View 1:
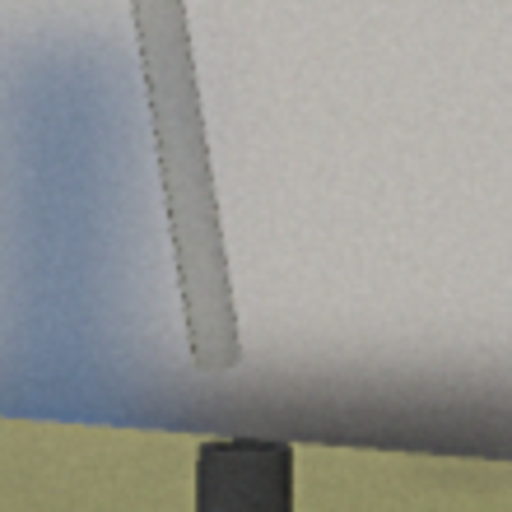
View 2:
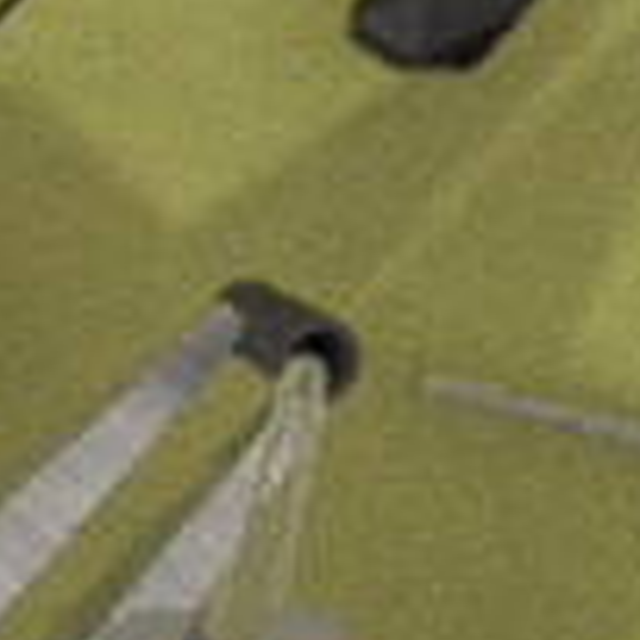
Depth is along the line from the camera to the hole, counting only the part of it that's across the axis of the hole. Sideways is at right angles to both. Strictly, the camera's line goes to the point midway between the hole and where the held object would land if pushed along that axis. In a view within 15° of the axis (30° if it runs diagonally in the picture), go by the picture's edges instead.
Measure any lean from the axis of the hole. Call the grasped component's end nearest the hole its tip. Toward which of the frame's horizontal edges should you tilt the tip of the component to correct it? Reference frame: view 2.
Toward the bottom edge
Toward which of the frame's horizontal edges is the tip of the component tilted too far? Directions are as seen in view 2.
Toward the top edge
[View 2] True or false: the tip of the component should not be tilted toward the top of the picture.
True
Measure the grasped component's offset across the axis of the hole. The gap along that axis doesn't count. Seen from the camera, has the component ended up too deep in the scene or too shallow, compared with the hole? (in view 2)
Too shallow
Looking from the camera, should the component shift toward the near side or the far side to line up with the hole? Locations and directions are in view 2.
Far side
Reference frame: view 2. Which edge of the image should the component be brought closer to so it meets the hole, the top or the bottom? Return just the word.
top
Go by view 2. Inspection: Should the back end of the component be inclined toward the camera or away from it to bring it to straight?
The back end should be inclined 12° away from the camera.
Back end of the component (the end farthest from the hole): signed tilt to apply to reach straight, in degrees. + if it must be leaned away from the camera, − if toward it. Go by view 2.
12°
